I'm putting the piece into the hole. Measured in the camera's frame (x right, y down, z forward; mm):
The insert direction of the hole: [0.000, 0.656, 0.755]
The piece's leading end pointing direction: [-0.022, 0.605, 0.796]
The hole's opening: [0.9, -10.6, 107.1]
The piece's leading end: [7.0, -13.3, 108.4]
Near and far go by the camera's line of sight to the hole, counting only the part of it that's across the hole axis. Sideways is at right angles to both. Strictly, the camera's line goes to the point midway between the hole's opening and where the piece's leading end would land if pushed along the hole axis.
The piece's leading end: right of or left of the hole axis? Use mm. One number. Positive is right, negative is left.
6
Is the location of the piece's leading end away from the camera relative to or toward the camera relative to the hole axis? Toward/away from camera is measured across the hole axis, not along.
Away
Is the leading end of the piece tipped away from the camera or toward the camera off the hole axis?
Away
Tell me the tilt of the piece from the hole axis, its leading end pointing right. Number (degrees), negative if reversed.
-1
